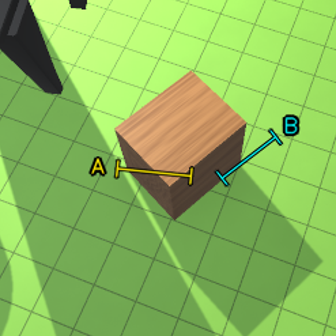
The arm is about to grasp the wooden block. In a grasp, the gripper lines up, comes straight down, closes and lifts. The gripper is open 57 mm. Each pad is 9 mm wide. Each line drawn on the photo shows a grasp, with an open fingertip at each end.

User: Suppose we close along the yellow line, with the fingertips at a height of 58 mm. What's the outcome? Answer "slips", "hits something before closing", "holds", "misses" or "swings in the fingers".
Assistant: hits something before closing
